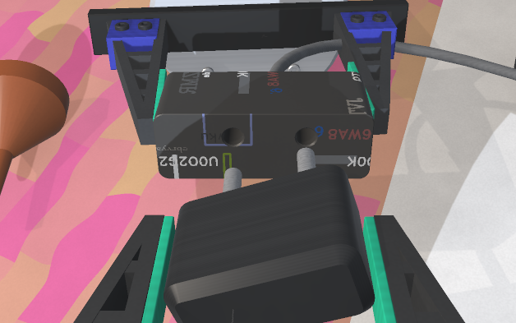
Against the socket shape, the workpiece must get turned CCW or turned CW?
CW
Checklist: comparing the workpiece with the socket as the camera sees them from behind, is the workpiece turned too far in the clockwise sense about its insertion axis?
No
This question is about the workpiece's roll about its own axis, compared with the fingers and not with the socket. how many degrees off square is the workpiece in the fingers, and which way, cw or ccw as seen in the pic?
18° ccw
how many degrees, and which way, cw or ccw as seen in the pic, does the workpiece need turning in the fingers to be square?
18° cw
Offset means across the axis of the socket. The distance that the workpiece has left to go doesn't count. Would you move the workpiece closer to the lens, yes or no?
Yes
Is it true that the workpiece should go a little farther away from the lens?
No
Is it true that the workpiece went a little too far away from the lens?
Yes
